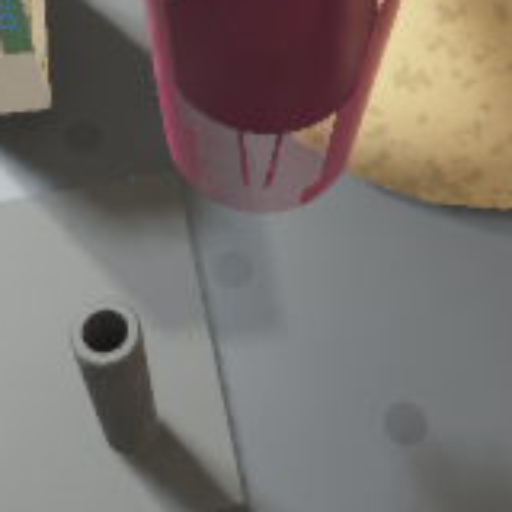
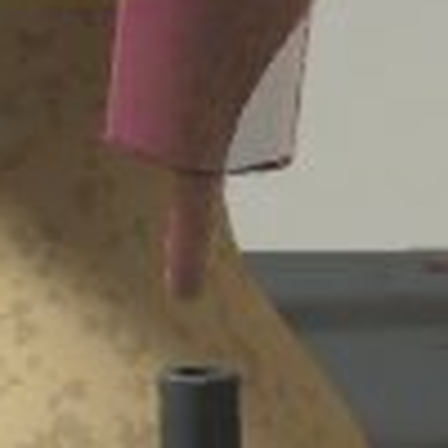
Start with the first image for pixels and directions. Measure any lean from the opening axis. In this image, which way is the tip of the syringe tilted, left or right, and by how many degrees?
Right, 1.9 degrees
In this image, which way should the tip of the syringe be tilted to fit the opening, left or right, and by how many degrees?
Left, 1.9 degrees
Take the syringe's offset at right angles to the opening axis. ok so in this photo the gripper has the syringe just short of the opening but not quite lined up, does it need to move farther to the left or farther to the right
farther to the left
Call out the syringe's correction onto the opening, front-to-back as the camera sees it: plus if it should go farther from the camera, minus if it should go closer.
-19.9 mm
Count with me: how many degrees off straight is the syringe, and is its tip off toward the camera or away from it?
10.8 degrees, away from the camera.
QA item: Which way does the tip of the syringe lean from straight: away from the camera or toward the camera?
The tip leans 10.8° away from the camera.
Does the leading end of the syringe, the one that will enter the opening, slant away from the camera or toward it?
away
